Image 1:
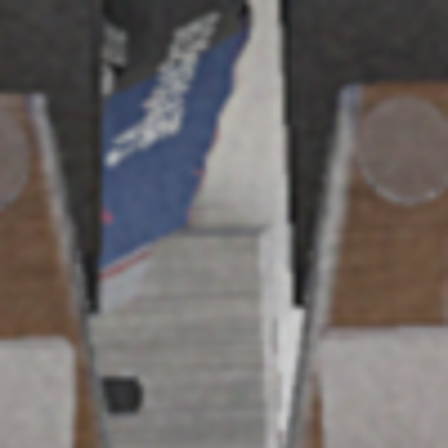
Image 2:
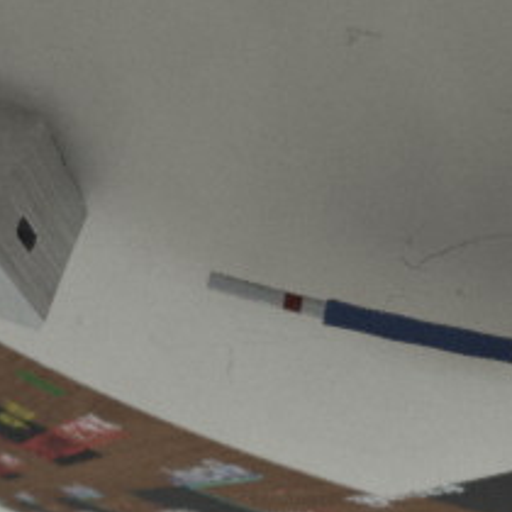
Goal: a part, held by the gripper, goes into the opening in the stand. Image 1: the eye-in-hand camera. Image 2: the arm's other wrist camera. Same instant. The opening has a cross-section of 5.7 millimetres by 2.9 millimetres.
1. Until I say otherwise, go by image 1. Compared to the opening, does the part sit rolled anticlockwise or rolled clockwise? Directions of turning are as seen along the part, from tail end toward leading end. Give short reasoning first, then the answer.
Across its leading end, its midline runs from (77, 310) to (136, 278)
Matched to the opening, that would run from (74, 294) to (140, 294)
So it's rolled about 26° anticlockwise
Final answer: anticlockwise
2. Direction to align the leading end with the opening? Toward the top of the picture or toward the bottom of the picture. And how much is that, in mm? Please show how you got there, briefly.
Leading end at (107, 294), opening at (110, 395)
Gap along the axis ≈ 28.2 mm
Pushed straight in, it lands at (119, 382)
Its miss has a component of 13.3 px toward the top of the picture
Scale that way ≈ 12.99 px/mm
Offset = 13.3 / 12.99 = 1.0 mm
Final answer: down, 1.0 mm
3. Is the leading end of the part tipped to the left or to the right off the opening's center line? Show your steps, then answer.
Leading end at (107, 294)
50 mm back along its center line: (165, 53)
If it were straight, that would be at (75, 57)
The difference has a component of 89.9 px to the right
At about 17.19 px/mm, that's 89.9 / 17.19 = 5.2 mm
Its tail end leans asin(5.2 / 50) = 6° that way, so its leading end points to the left
Final answer: left
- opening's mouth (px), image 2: (27, 234)
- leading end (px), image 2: (212, 280)
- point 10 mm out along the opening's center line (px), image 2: (86, 252)
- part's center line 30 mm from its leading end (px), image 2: (438, 335)
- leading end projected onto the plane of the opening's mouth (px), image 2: (32, 231)
